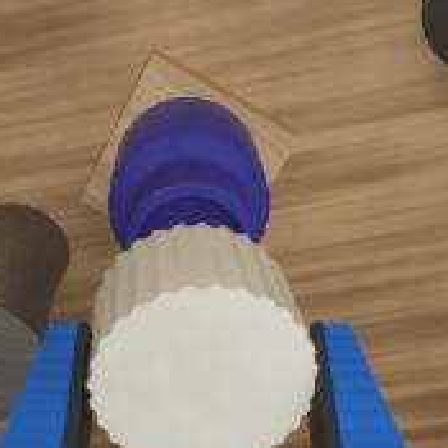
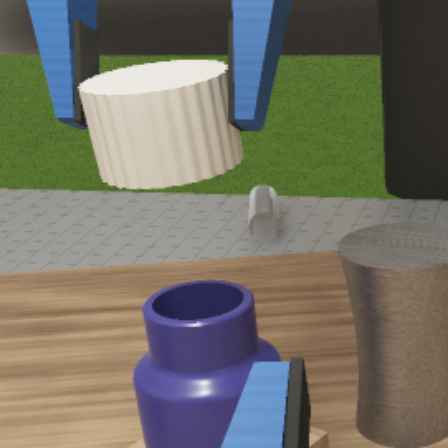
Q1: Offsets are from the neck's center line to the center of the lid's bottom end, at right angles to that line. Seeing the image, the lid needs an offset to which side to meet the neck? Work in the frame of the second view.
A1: The right
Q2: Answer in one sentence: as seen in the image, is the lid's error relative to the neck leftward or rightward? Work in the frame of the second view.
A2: Its error is leftward.
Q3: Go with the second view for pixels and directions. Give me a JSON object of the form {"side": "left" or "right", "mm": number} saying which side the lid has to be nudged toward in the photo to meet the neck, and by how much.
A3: {"side": "right", "mm": 2}
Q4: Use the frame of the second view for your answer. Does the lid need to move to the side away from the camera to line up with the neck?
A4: Yes
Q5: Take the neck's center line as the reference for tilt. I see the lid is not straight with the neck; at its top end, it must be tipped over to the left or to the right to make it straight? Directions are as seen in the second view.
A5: It must be tipped to the right.
